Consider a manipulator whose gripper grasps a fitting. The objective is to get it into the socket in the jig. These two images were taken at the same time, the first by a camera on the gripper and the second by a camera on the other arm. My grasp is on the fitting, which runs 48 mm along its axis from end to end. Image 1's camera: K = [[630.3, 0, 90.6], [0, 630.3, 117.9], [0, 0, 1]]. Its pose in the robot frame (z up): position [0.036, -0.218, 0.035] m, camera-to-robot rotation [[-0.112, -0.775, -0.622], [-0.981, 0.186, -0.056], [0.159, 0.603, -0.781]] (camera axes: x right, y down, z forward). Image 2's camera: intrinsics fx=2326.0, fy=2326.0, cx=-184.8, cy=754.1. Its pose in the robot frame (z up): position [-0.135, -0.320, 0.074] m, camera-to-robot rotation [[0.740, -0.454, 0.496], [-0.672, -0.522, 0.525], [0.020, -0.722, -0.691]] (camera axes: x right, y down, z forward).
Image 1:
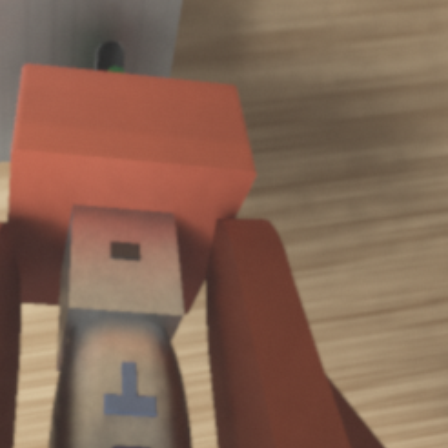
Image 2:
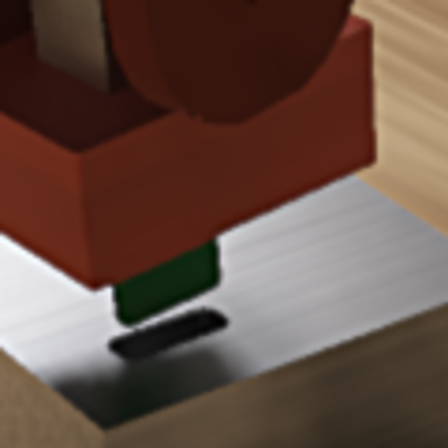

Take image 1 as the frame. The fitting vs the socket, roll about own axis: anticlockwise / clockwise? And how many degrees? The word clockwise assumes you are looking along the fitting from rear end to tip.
3 deg clockwise
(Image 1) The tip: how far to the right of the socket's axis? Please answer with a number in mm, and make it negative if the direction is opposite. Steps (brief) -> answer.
Tip at (111, 95), socket at (107, 79)
Gap along the axis ≈ 2.8 mm
Pushed straight in, it lands at (106, 82)
Its miss has a component of 1.6 px to the left
Scale that way ≈ 8.1 px/mm
Offset = 1.6 / 8.1 = 0.2 mm
Answer: -0.2
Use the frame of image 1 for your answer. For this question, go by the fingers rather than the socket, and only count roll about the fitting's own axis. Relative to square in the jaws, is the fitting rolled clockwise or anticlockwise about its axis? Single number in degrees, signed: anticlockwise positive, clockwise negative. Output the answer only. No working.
-9
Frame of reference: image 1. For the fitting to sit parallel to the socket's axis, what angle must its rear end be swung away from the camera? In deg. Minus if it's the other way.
-5
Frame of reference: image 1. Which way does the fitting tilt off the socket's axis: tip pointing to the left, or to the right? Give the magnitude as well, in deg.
11 deg right
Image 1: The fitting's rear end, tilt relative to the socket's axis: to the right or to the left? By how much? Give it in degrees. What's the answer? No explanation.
11 deg left
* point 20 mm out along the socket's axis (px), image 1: (144, 192)
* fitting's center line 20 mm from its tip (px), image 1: (113, 235)
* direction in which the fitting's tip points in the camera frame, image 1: [0.01, -0.71, 0.70]
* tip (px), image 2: (169, 303)
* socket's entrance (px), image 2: (168, 333)
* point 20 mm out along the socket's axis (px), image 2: (203, 100)
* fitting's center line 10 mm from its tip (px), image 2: (157, 187)
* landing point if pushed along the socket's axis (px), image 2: (164, 333)
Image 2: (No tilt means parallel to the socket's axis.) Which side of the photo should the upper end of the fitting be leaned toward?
The right.
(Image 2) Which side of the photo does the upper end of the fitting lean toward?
The left.
